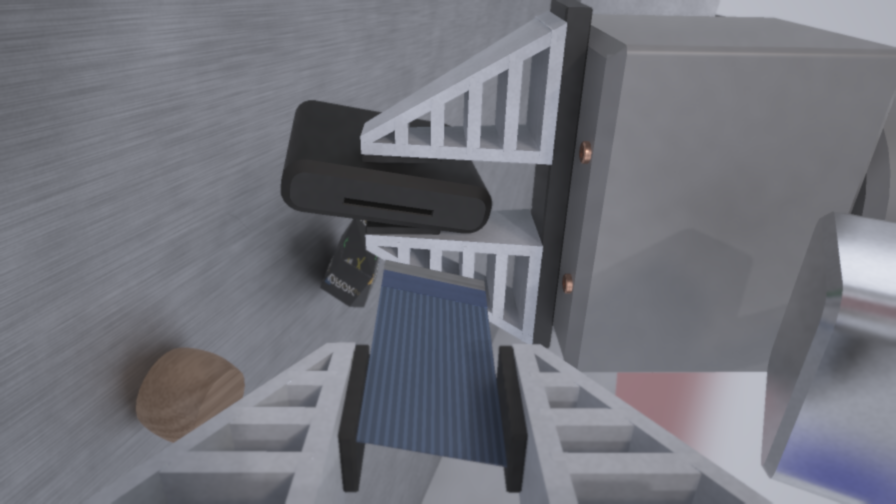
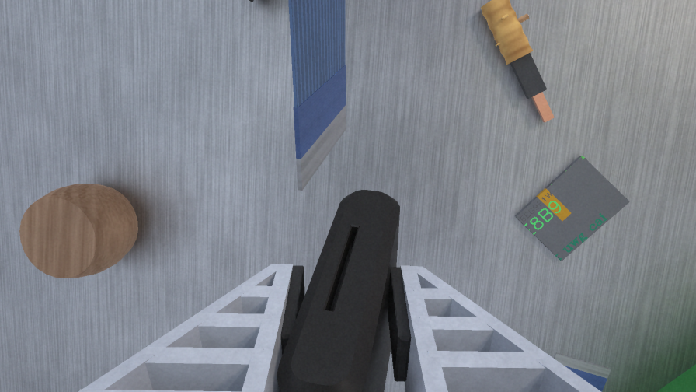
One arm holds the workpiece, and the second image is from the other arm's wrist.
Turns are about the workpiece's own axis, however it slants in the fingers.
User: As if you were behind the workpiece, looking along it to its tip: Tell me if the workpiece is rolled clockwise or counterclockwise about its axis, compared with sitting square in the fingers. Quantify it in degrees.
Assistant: Clockwise, 13°
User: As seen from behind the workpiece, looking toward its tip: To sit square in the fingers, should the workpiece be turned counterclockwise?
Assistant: Yes
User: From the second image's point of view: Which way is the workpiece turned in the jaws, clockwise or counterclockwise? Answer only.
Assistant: Clockwise
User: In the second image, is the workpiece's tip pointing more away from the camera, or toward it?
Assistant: Away
